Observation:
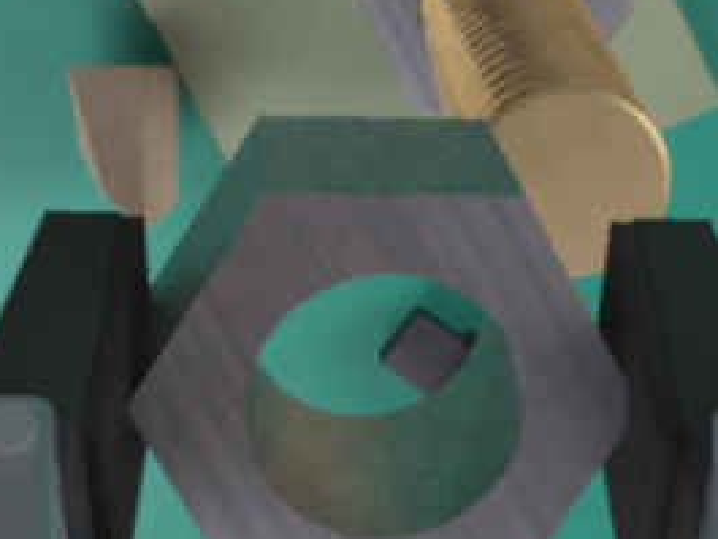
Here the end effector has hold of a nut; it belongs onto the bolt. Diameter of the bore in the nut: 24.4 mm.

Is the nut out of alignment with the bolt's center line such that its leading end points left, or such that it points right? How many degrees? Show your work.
Leading end at (364, 301)
20 mm back along its center line: (385, 406)
If it were straight, that would be at (372, 417)
The difference has a component of 15.6 px right
At about 11.58 px/mm, that's 15.6 / 11.58 = 1.3 mm
Its back end leans asin(1.3 / 20) = 4° that way, so its leading end points left
Answer: 4° left

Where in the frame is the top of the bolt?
(569, 185)

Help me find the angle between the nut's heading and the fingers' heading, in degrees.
21

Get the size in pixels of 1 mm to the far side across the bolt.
8.3

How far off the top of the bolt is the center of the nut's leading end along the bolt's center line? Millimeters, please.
19.1 mm

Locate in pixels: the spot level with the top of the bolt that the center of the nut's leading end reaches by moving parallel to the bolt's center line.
(359, 216)

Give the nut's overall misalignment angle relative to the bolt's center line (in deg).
4
